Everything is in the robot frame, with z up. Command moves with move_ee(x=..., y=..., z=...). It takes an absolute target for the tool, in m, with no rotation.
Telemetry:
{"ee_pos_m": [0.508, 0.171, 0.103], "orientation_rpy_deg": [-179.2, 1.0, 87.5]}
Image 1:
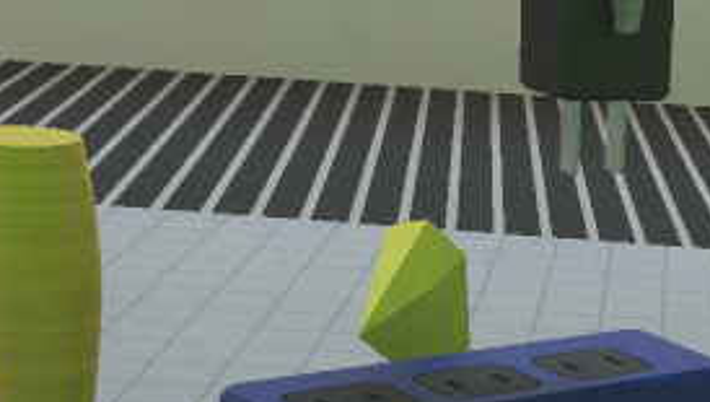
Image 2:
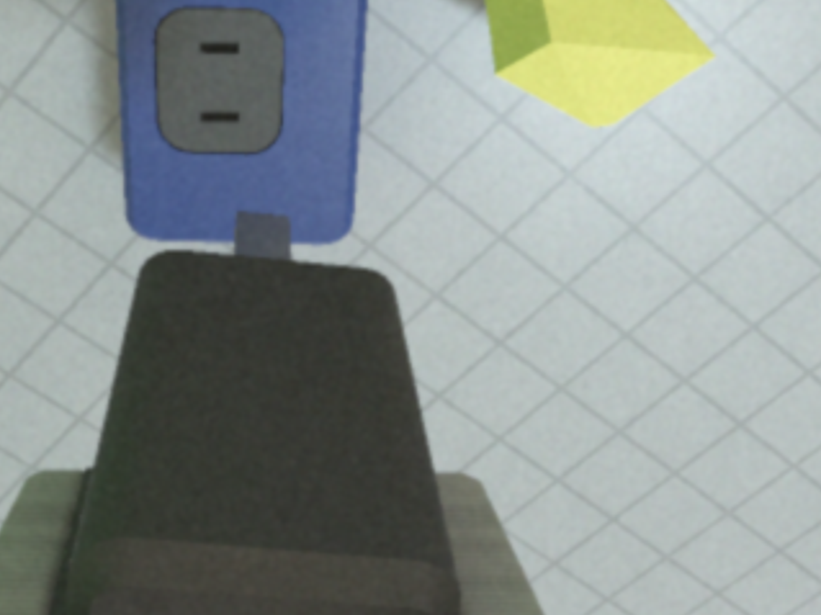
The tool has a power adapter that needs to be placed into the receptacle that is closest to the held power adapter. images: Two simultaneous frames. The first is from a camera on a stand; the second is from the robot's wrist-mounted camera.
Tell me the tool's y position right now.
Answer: 0.171 m
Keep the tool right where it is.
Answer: move_ee(x=0.508, y=0.171, z=0.103)
